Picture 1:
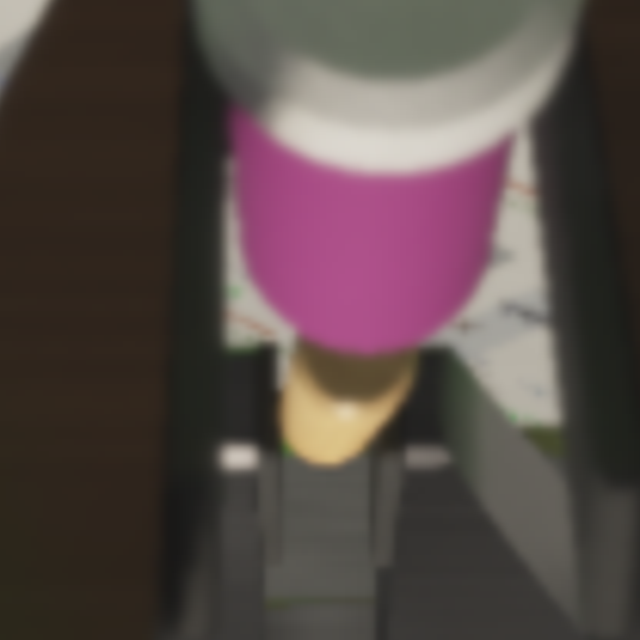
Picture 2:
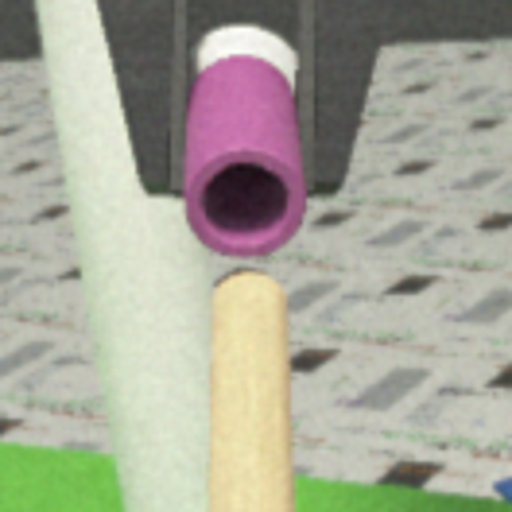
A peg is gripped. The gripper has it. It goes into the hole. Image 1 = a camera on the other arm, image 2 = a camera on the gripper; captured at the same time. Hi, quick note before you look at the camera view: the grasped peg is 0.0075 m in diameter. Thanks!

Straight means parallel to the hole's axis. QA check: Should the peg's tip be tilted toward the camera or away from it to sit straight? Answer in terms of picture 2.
The tip should be tilted 11° away from the camera.

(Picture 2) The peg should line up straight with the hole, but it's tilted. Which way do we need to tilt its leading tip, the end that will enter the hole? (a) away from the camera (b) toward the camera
a

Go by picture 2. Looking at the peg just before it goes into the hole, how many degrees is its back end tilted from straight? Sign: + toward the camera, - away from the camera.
-11°
